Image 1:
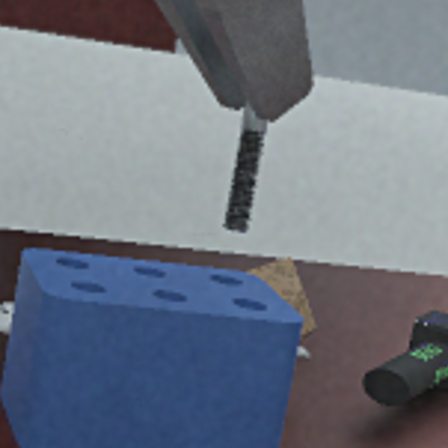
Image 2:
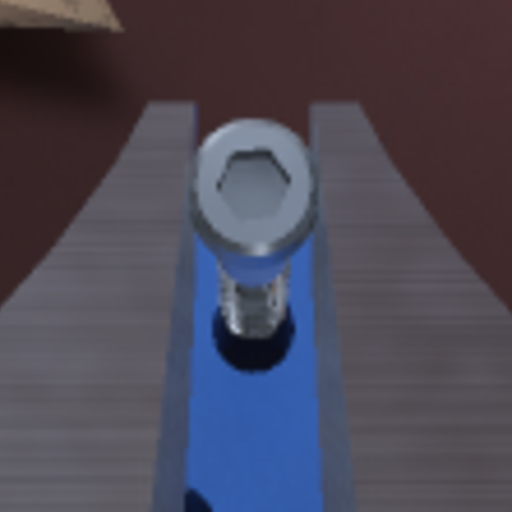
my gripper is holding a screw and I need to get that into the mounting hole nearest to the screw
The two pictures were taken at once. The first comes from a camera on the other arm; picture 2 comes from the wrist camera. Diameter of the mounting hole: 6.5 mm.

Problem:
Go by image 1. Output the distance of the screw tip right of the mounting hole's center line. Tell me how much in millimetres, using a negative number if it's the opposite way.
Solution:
0.0
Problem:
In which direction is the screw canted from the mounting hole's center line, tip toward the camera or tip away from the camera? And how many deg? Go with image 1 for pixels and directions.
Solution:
0 degrees
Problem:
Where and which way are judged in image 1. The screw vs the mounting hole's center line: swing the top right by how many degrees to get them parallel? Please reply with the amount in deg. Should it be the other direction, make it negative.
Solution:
0
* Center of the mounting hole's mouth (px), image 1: (226, 280)
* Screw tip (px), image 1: (235, 229)
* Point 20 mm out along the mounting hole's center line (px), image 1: (244, 178)
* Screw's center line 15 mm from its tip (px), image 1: (249, 152)
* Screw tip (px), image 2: (253, 303)
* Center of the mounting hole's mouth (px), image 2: (253, 328)
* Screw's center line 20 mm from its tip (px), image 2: (253, 245)
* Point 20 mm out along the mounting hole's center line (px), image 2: (253, 277)
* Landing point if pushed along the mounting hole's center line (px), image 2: (253, 327)
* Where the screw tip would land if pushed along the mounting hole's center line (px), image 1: (226, 280)
